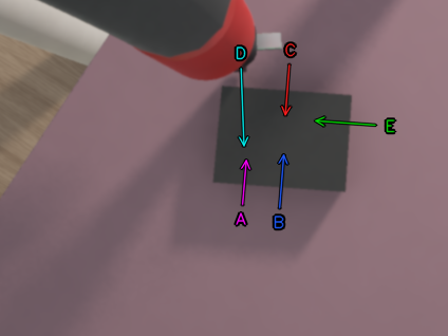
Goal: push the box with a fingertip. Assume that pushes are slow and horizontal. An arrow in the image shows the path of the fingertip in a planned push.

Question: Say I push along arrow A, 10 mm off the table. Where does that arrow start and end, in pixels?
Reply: From (242, 204) to (246, 160)

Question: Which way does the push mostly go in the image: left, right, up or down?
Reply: up

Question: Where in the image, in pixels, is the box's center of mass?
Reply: (284, 138)

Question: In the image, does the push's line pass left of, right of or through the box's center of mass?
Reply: Left of it

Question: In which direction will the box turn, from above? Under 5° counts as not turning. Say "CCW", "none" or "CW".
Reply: CW
